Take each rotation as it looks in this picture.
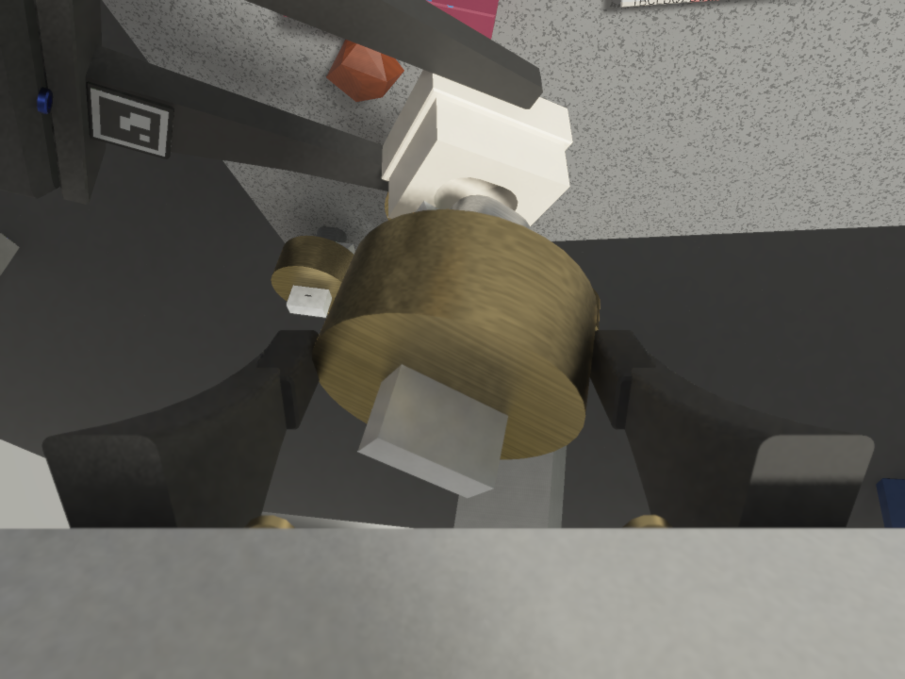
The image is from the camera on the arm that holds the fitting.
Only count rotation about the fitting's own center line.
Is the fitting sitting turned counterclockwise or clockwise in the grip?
clockwise
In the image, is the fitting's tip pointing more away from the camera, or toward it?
away
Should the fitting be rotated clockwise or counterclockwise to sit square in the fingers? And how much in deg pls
29° counterclockwise
